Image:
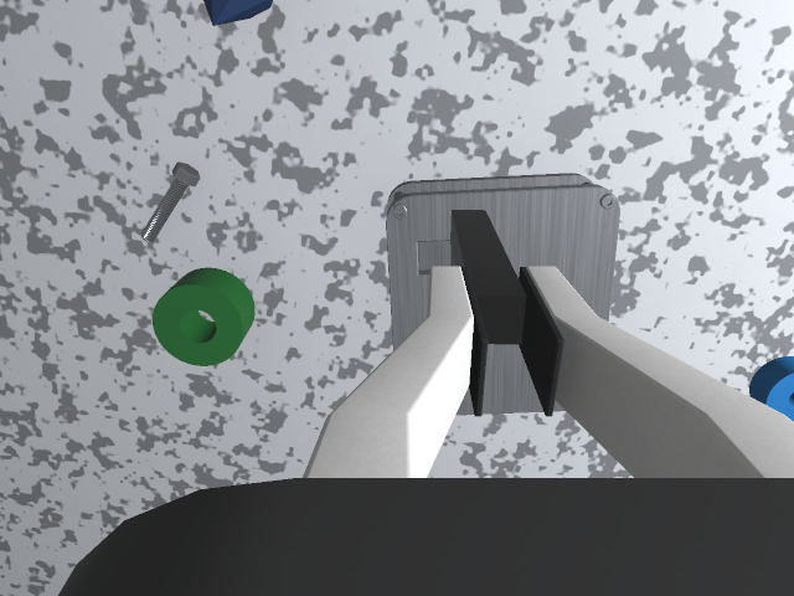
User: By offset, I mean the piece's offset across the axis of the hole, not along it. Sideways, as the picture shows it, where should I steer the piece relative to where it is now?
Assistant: Further left
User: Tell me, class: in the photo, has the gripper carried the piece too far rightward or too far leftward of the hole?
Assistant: It has carried it too far rightward.
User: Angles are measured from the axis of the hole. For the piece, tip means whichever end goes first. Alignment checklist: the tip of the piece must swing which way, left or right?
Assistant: left
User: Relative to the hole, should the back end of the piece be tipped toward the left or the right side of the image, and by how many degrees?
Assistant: Toward the right side, 2 degrees
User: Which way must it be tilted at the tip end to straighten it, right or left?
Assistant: left
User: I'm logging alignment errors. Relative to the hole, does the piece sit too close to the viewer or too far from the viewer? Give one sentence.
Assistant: It sits too close to the viewer.
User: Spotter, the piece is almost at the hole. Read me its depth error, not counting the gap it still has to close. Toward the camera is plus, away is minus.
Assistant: +10.3 mm
